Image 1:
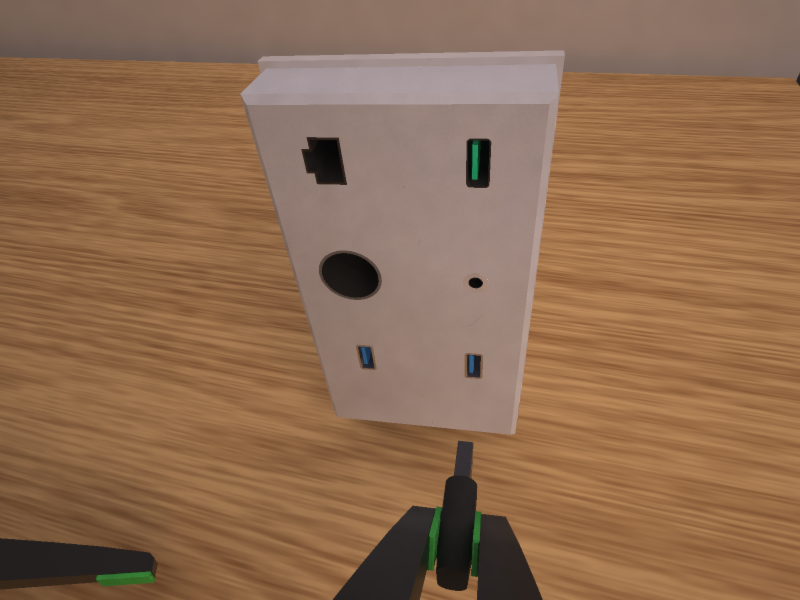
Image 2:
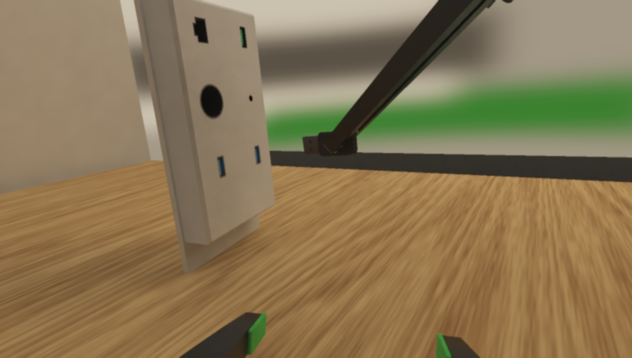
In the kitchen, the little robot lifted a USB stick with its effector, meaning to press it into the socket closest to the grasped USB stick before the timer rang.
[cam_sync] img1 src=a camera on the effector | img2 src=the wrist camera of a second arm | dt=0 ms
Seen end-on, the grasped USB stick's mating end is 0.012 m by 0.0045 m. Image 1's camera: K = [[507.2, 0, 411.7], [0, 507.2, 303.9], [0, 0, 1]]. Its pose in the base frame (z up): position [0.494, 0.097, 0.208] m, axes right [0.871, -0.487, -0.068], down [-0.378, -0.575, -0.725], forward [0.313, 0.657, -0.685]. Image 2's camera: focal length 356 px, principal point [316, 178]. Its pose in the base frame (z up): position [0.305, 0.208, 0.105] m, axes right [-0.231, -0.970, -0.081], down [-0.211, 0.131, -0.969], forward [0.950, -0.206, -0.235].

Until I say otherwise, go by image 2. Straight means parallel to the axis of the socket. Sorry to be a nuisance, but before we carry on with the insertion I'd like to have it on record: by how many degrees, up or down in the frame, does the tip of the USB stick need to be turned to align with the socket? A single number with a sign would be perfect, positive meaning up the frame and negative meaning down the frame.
+2°

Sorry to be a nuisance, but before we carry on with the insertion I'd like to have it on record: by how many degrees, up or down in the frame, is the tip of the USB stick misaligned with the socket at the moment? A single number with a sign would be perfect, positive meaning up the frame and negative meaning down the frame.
-2°

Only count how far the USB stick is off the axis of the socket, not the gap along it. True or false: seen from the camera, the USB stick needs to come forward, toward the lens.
False

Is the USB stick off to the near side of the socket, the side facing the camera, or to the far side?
near

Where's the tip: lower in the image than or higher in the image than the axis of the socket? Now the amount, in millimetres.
Higher, 6 mm

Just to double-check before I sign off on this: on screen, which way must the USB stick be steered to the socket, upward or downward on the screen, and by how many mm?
Downward, 6 mm

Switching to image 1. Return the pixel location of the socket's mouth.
[473, 366]

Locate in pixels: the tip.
[465, 452]

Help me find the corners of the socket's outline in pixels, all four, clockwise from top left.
[466, 354], [480, 355], [480, 377], [466, 376]

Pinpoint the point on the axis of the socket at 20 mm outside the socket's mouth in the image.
[469, 412]

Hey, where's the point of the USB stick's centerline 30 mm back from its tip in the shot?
[454, 554]

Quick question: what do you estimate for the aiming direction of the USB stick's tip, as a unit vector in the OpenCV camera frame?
[0.17, -0.66, 0.73]

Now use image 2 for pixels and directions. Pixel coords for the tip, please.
[304, 145]

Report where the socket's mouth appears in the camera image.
[257, 154]

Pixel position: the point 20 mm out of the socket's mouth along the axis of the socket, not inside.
[281, 154]

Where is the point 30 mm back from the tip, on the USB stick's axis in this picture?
[346, 142]

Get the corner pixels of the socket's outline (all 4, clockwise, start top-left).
[254, 146], [258, 145], [260, 162], [256, 164]

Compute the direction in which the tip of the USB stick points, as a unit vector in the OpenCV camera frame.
[-0.90, 0.01, 0.44]

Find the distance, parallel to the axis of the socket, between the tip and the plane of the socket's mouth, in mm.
39 mm

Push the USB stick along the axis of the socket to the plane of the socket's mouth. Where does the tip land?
[256, 145]

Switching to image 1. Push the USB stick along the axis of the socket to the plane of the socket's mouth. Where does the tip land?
[474, 354]

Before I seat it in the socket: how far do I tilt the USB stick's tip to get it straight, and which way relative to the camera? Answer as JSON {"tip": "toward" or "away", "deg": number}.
{"tip": "toward", "deg": 2}

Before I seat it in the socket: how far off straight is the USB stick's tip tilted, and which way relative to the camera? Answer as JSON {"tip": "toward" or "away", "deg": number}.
{"tip": "away", "deg": 2}

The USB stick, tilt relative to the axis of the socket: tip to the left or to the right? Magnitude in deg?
Right, 1°
